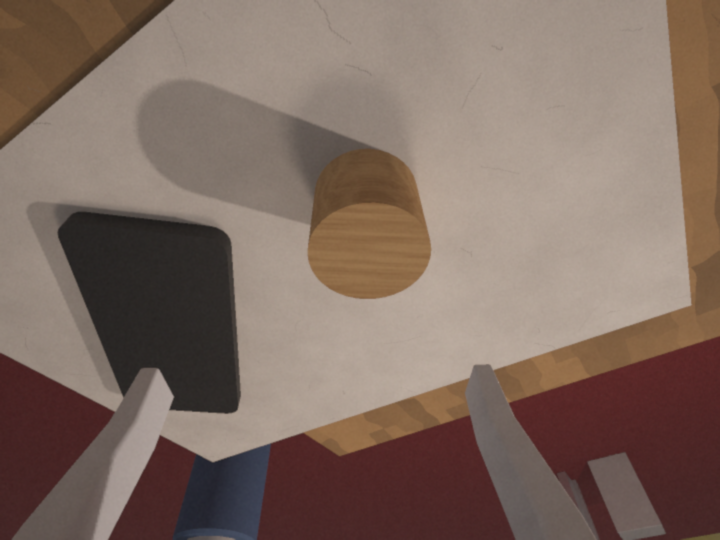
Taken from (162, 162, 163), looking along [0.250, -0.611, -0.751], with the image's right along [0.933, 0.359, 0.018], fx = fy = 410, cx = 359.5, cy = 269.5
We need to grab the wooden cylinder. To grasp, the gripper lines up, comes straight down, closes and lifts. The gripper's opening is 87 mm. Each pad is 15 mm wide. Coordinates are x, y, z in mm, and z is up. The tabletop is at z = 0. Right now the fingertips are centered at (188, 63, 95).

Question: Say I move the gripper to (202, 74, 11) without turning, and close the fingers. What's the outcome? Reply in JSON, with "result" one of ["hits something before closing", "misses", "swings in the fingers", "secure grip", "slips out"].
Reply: {"result": "secure grip"}

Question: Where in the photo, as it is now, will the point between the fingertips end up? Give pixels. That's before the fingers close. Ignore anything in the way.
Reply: (366, 207)

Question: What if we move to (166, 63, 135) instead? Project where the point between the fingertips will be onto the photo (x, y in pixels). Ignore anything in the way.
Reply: (201, 531)

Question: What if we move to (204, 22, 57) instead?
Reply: (330, 365)

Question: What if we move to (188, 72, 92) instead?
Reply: (328, 356)

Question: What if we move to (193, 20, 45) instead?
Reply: (305, 339)

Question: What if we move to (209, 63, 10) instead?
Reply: (372, 229)

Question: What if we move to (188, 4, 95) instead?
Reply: (272, 465)

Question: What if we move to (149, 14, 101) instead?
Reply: (155, 457)
